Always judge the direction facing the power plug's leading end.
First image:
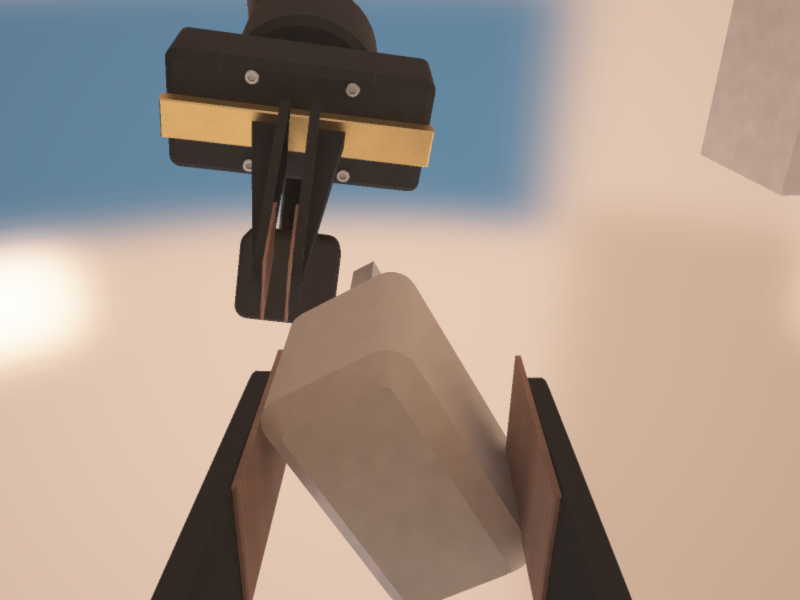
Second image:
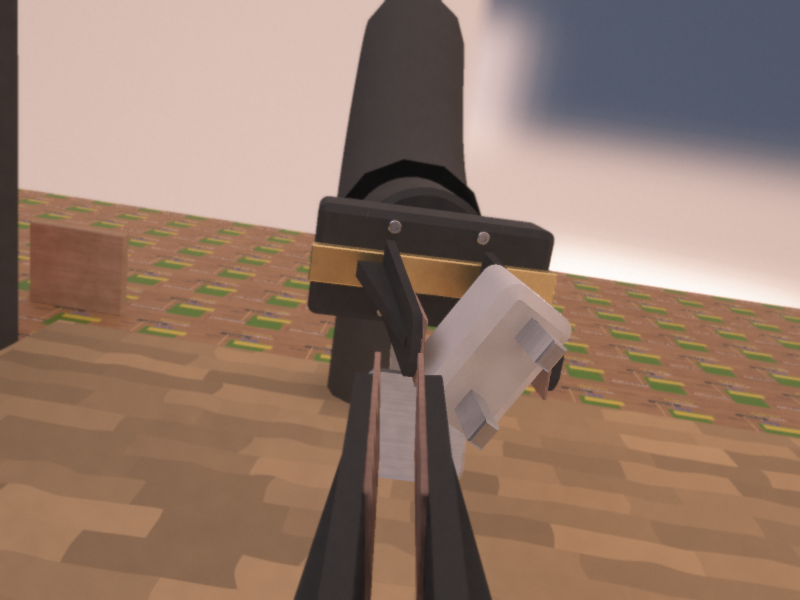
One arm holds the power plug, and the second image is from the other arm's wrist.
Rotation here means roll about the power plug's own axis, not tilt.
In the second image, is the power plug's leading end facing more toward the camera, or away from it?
Toward

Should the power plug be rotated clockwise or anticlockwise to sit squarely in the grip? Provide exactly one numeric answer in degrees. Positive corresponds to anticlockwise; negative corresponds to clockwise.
30

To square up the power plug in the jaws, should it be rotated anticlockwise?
Yes
